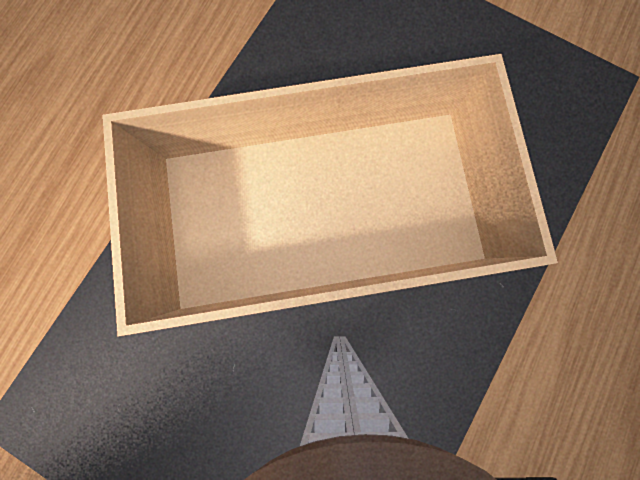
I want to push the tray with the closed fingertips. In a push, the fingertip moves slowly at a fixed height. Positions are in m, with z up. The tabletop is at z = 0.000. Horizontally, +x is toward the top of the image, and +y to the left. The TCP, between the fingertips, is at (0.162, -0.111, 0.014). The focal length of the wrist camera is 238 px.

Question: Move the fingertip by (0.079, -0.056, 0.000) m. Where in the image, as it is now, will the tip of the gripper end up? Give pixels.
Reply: (430, 208)

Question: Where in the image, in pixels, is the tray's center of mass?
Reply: (321, 202)

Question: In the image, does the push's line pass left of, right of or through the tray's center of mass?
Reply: Right of it

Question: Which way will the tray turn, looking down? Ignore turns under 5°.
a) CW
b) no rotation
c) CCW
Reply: c

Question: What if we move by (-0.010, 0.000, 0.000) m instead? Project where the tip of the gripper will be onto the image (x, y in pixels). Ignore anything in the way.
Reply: (339, 363)

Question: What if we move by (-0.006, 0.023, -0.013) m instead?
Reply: (300, 348)

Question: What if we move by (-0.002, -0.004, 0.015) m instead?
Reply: (349, 359)
